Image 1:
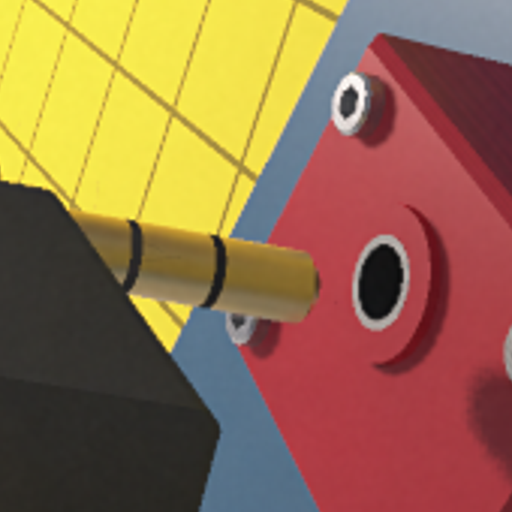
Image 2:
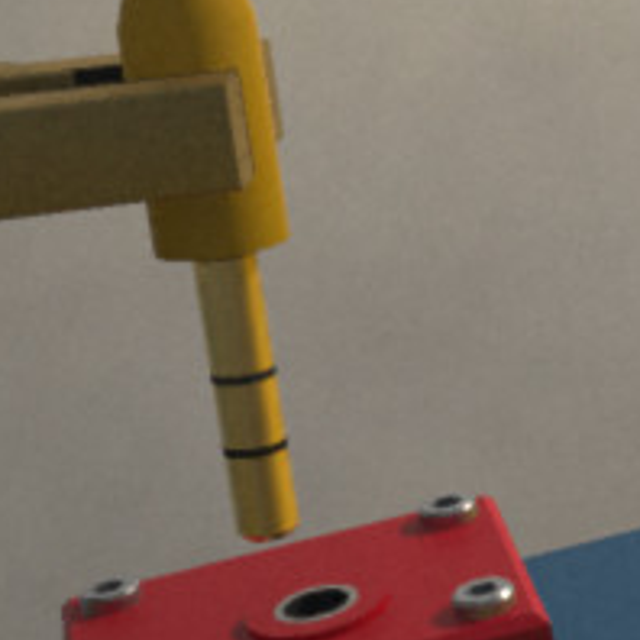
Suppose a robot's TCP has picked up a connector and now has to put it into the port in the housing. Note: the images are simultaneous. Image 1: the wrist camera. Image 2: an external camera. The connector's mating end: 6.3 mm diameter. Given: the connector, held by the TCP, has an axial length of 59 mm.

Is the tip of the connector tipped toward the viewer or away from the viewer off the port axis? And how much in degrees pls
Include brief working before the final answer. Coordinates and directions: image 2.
If it were straight, the connector would be seen about 69° from end-on
It's seen about 73° from end-on
Its rear end leans 73 - 69 = 4° away from the viewer, so its tip points toward the viewer
=> Toward, 4°
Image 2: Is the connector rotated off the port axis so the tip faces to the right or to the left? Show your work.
Tip at [269, 535]
50 mm back along its center line: [189, 43]
If it were straight, that would be at [152, 55]
The difference has a component of 38.8 px to the right
At about 10.77 px/mm, that's 38.8 / 10.77 = 3.6 mm
Its rear end leans asin(3.6 / 50) = 4° that way, so its tip points to the left
=> Left
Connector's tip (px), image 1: [308, 289]
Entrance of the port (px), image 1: [380, 282]
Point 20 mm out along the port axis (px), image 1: [180, 241]
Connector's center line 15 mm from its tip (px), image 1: [145, 260]
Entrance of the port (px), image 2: [316, 603]
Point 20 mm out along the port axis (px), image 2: [272, 422]
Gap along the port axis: 8.3 mm
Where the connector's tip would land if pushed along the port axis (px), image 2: [287, 609]
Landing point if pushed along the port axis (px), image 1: [391, 305]
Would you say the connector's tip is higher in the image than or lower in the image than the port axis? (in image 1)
Lower
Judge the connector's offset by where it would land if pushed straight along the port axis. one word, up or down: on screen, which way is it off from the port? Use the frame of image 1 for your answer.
down
